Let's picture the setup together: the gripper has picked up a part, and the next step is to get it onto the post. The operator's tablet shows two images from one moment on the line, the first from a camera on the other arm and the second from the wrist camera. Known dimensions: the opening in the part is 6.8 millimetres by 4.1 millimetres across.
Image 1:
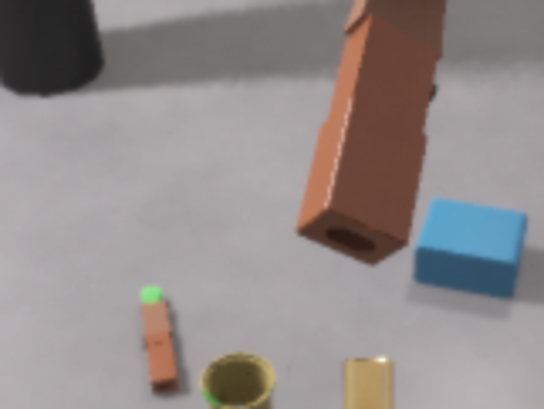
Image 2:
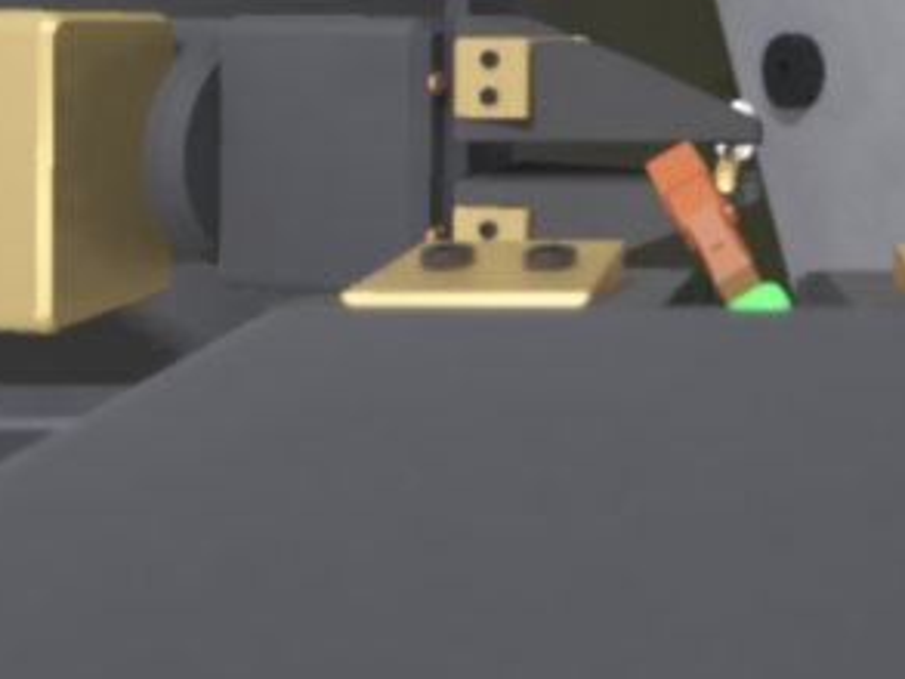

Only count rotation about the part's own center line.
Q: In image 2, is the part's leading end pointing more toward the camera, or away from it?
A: Away

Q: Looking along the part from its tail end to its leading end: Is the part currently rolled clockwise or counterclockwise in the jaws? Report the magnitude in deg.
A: Counterclockwise, 27°

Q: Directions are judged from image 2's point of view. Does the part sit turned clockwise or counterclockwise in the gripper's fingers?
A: Counterclockwise

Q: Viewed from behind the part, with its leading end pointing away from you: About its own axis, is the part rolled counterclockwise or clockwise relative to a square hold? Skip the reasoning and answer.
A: Counterclockwise
